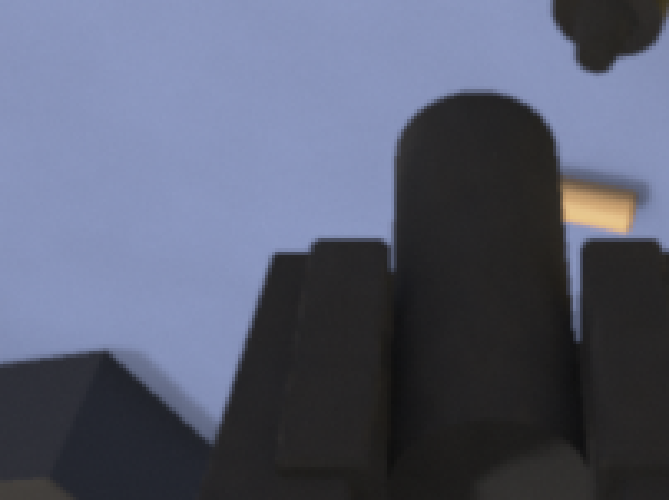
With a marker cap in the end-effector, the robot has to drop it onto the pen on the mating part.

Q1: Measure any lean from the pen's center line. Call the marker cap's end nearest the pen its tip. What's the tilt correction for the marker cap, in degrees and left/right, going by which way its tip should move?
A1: 12.5° right
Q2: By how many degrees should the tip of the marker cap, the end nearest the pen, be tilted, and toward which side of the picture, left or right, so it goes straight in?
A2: 12.5° to the right
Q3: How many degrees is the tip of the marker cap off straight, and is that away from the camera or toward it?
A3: 16.9°, away from the camera
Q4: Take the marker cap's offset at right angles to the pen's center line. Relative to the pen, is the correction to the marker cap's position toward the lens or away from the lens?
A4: Toward the lens
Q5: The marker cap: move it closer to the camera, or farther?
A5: Closer
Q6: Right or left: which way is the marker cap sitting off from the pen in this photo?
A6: left
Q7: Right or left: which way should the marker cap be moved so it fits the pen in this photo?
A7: right
